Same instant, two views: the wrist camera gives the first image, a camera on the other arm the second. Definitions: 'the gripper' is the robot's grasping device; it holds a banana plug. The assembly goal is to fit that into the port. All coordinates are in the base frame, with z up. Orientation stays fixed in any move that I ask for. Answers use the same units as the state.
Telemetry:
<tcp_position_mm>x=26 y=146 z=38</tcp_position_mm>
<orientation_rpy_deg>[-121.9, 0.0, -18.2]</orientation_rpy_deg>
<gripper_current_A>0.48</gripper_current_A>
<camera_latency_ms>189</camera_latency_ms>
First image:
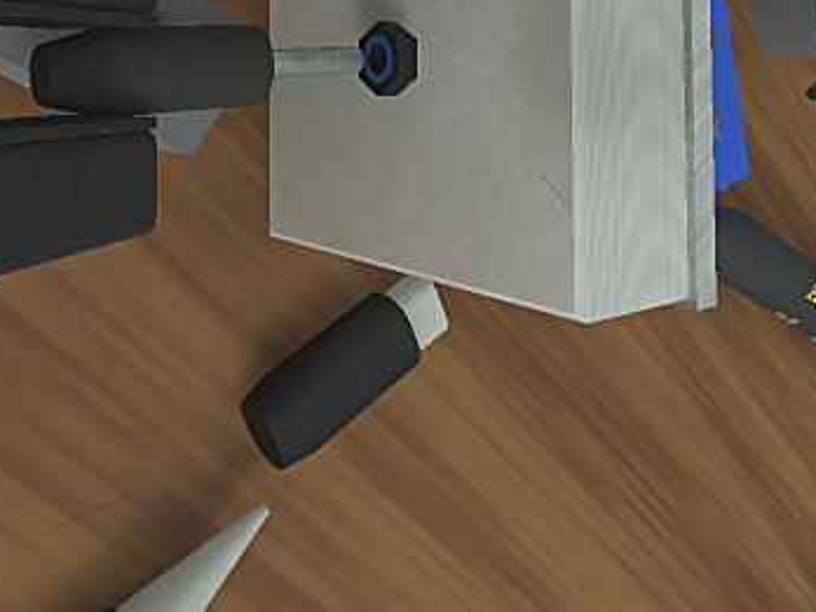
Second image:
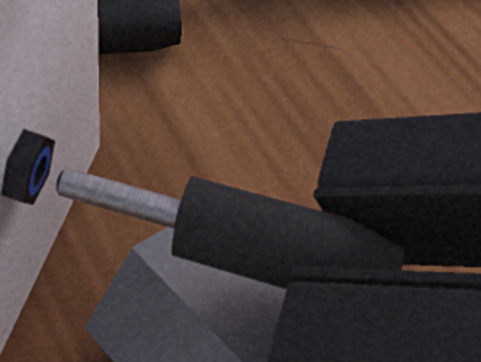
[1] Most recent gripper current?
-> 0.48 A
